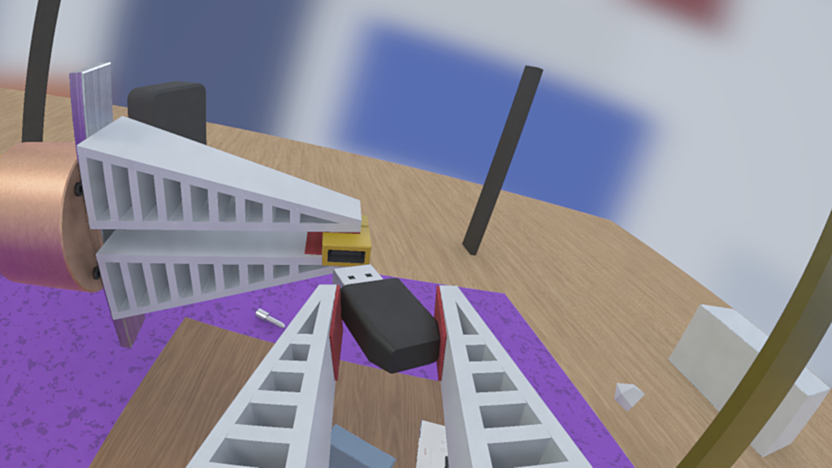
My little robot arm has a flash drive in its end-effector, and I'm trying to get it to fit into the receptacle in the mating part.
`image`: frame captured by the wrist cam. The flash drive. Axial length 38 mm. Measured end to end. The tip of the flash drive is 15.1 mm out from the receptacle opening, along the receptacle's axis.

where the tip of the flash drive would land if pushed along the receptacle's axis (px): [349, 246]
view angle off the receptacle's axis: 32°
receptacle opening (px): [346, 256]

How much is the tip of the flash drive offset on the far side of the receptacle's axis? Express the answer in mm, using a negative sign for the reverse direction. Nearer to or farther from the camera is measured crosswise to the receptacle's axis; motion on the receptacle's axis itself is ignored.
-3.8

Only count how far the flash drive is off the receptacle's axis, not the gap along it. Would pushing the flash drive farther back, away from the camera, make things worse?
No

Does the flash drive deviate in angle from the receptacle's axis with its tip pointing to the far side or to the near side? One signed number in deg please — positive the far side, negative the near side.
0
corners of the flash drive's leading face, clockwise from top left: [332, 268], [371, 263], [369, 276], [331, 281]

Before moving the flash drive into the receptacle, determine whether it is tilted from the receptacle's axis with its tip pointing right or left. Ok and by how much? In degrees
left, 20°

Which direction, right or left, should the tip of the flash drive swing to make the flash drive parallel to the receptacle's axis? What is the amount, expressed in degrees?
right, 20°
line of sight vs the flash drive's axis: 40°
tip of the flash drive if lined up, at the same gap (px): [347, 283]
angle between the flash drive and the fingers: 27°
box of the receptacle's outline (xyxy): [327, 249, 365, 263]
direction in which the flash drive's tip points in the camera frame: [-0.49, -0.44, 0.75]
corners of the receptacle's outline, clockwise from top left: [327, 249], [365, 251], [364, 263], [327, 261]
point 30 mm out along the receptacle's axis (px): [349, 315]
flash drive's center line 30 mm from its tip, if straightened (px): [356, 343]

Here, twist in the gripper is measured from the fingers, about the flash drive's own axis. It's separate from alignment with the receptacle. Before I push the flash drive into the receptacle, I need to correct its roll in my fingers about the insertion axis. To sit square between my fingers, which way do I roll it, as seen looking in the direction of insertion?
Counterclockwise

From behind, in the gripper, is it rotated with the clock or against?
with
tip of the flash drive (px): [351, 272]
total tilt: 20°
